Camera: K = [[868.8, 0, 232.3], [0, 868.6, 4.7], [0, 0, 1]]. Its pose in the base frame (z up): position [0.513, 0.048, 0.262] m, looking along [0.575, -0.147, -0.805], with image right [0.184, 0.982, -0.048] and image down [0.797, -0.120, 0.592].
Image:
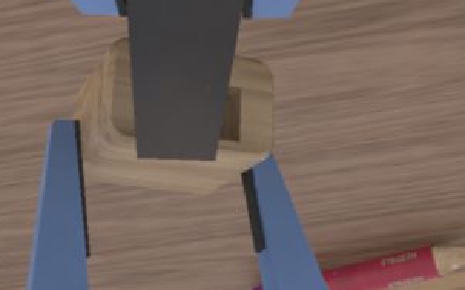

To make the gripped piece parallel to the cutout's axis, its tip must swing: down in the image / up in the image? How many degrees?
3° up
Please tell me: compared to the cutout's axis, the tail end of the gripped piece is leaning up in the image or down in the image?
up
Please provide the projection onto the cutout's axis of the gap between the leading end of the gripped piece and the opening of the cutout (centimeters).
1.2
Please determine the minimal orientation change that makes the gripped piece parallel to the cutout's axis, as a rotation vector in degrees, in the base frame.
[-7, 3, -16]
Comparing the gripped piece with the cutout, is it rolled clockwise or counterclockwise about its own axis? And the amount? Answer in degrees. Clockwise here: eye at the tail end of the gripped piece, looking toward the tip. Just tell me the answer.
0°
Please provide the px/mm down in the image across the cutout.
3.7
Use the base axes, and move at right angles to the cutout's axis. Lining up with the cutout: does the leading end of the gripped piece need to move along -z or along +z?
-z
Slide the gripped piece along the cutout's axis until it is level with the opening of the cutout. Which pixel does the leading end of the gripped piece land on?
(161, 147)
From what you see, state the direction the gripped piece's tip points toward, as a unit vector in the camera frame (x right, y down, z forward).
[-0.08, 0.48, 0.87]
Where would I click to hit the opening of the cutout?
(205, 109)
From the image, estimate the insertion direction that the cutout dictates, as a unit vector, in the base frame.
[0.73, -0.54, -0.41]
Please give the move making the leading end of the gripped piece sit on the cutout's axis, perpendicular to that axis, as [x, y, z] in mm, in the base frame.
[0.5, 10.2, -12.6]
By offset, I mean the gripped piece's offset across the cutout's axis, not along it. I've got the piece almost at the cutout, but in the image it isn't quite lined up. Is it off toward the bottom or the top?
bottom
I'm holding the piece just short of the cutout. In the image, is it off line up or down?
down
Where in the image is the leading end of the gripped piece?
(177, 133)
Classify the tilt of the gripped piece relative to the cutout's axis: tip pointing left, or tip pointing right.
right
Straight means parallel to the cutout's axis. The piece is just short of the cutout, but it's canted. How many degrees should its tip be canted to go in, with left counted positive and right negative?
+18°
